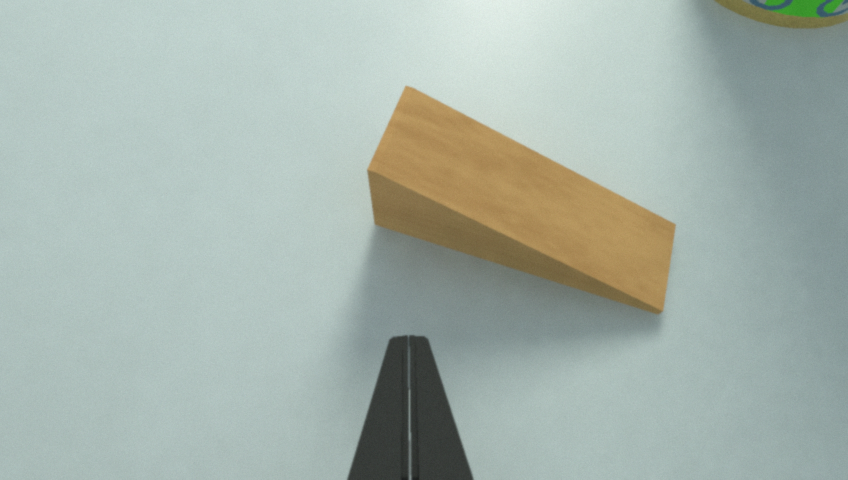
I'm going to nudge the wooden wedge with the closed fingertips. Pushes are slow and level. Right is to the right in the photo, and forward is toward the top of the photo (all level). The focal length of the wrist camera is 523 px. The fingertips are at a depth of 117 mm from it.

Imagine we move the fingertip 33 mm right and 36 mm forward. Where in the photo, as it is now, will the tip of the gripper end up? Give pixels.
(540, 202)

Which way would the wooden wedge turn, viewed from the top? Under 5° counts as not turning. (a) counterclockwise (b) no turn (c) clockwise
a
